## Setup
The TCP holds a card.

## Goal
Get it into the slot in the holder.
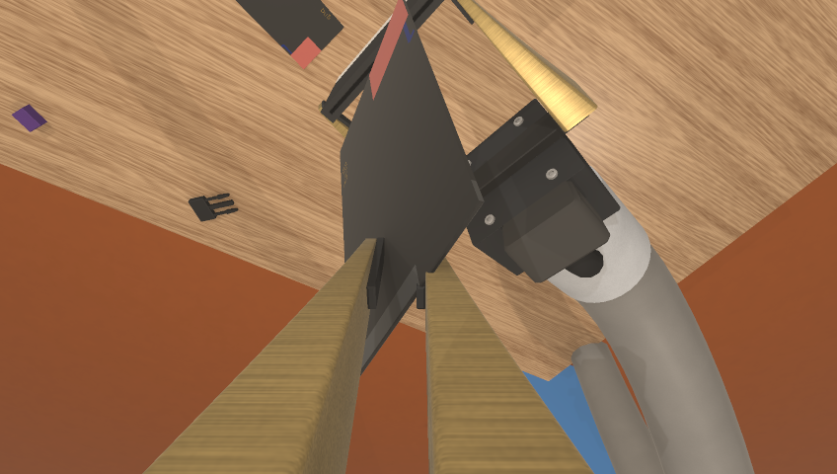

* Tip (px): (367,83)
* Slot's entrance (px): (378,59)
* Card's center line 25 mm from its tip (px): (374,126)
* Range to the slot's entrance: 16.1 cm
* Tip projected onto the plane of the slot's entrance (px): (373,65)
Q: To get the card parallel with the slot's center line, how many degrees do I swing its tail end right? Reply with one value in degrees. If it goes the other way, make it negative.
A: -9
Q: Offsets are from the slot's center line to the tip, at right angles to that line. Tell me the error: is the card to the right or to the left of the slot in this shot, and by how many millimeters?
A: To the left, 2 millimeters
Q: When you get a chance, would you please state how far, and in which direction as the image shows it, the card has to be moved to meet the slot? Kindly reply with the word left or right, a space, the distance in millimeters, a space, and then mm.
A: right 2 mm
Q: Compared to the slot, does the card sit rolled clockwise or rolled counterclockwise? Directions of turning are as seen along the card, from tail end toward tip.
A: Counterclockwise
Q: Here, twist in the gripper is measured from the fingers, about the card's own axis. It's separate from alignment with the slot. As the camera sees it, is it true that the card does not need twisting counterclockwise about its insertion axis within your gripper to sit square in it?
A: No
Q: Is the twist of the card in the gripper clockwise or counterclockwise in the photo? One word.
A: clockwise
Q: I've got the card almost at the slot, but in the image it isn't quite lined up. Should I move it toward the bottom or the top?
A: top
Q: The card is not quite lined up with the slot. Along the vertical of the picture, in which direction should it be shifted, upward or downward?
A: Upward
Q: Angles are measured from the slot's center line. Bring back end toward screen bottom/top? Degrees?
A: Toward screen top, 10°
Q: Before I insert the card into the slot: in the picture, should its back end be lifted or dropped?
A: Lifted
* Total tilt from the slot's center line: 13 deg
